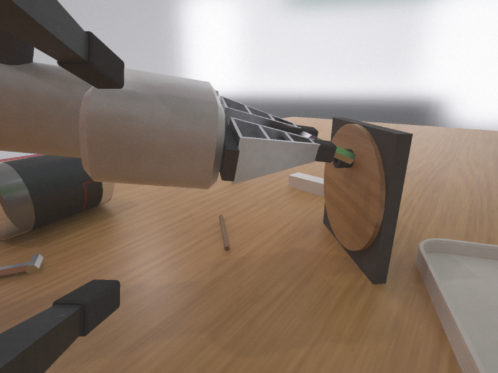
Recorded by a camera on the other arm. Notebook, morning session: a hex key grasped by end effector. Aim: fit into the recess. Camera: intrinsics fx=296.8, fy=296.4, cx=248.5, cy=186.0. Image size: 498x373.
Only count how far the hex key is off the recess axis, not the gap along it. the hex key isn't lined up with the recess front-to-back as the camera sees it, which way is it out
forward, toward the camera
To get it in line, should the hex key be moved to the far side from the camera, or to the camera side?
To the far side from the camera, 32 mm.
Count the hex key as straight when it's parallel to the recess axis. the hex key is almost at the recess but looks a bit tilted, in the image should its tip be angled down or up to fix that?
its tip should be angled up.
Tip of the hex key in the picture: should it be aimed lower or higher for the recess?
higher
